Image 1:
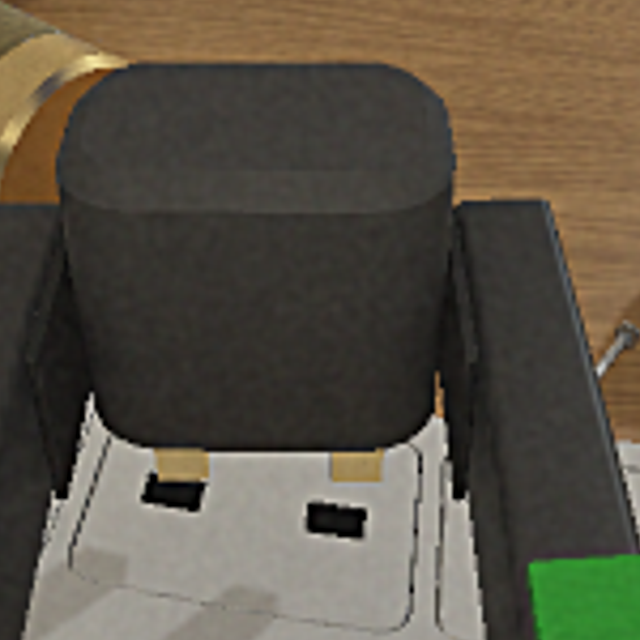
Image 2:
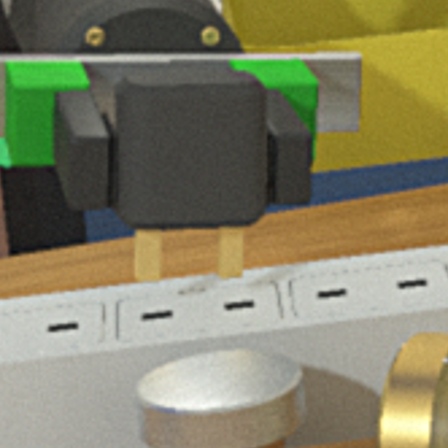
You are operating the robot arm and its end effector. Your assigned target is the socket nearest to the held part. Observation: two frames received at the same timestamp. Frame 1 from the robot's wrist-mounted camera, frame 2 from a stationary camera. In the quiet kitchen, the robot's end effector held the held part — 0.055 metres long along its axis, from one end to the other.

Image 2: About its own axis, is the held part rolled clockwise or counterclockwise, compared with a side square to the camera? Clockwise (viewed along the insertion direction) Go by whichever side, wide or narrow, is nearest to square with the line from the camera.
counterclockwise

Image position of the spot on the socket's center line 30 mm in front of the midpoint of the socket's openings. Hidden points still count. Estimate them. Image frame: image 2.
x=186, y=203

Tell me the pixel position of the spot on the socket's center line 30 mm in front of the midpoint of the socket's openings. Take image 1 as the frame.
x=275, y=342

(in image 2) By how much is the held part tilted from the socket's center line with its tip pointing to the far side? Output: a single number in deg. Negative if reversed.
-3

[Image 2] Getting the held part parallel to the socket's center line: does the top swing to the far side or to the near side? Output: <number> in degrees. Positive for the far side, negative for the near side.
-3

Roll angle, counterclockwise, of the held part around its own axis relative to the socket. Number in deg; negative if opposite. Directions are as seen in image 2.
7

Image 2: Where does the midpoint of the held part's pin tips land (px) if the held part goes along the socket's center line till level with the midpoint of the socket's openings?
x=192, y=309

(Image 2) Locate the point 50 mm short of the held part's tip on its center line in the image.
x=191, y=95

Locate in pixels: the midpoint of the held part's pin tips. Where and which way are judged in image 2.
x=189, y=278

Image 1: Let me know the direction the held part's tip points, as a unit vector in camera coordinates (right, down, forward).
[-0.01, 0.85, 0.52]

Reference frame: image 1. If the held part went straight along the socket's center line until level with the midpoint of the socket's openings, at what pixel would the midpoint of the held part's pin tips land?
x=264, y=515

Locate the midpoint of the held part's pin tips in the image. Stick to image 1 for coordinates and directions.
x=270, y=472

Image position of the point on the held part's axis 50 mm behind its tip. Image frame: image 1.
x=256, y=152

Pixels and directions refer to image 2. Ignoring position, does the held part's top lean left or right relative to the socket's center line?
right

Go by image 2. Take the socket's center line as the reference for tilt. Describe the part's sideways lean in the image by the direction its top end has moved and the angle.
Right, 7°

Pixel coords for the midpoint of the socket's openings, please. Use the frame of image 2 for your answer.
x=198, y=310

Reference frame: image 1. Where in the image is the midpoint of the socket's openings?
x=254, y=506

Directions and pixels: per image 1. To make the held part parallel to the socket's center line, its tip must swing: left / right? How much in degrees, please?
left, 7°

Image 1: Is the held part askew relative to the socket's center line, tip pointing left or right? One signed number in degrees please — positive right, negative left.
7
